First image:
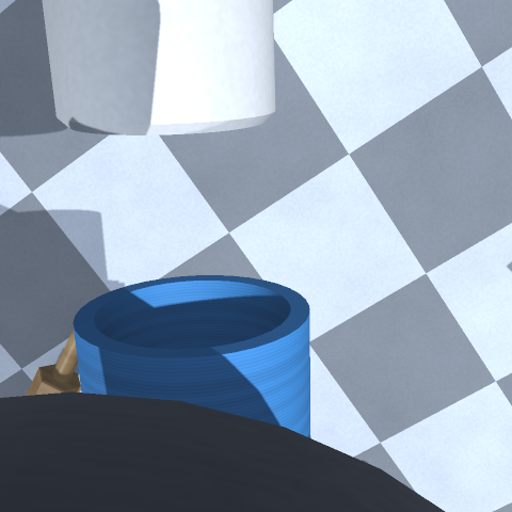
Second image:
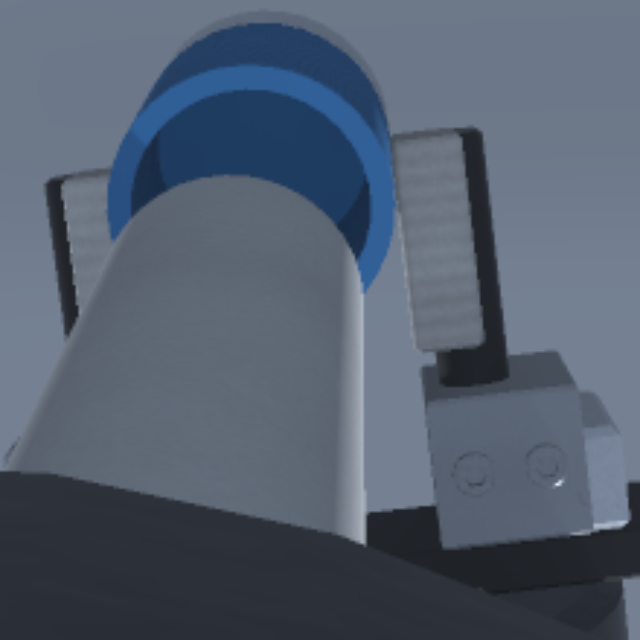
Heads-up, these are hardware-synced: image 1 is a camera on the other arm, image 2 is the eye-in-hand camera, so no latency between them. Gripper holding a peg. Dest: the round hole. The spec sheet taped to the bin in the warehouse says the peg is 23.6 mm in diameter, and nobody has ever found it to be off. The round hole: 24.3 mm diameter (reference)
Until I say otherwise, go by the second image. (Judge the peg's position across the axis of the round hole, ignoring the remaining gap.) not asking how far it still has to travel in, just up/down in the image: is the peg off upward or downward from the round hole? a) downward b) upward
a
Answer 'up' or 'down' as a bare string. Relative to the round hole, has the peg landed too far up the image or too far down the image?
down
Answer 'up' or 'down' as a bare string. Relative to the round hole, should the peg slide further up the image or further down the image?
up
